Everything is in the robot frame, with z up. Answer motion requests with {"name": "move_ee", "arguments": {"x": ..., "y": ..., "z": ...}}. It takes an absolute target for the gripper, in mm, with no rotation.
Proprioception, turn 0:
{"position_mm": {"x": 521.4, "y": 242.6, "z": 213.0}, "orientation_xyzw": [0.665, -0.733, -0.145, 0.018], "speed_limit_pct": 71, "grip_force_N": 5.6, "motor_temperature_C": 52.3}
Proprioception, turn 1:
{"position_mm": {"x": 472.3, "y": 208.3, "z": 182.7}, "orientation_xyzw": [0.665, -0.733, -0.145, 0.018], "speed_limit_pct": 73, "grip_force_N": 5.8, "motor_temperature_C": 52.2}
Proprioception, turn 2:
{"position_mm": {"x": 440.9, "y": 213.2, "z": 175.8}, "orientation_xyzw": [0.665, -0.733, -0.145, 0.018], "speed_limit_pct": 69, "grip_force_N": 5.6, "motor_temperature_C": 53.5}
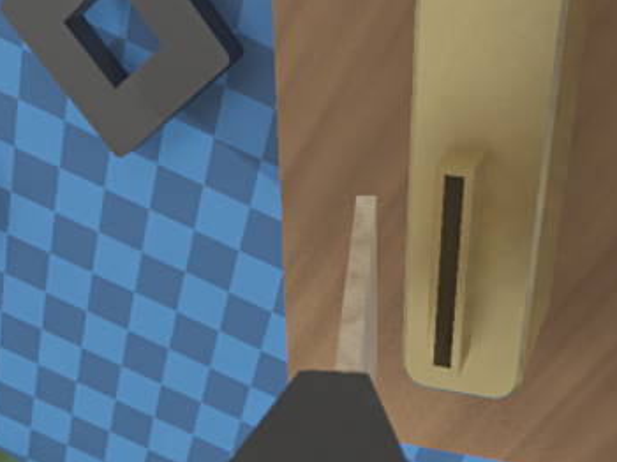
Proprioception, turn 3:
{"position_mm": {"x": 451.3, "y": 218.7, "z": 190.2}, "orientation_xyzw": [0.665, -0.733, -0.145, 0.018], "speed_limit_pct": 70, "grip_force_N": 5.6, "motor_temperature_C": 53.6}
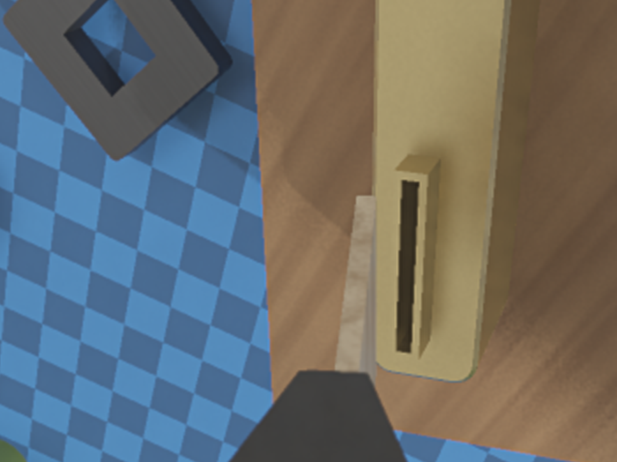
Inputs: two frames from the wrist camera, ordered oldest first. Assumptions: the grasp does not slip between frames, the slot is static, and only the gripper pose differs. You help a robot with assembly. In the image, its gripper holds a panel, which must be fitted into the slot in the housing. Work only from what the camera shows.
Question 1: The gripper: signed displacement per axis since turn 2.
{"x": 10.4, "y": 5.5, "z": 14.4}
